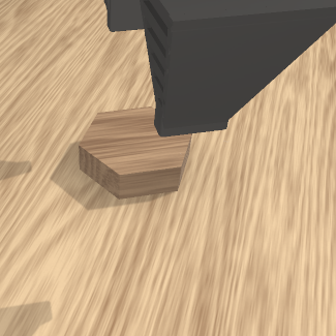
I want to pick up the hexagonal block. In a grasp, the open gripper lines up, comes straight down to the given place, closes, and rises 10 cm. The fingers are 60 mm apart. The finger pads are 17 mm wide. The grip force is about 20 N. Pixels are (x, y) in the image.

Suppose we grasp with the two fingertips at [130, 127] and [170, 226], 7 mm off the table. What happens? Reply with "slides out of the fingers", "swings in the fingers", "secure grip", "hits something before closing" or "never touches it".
hits something before closing
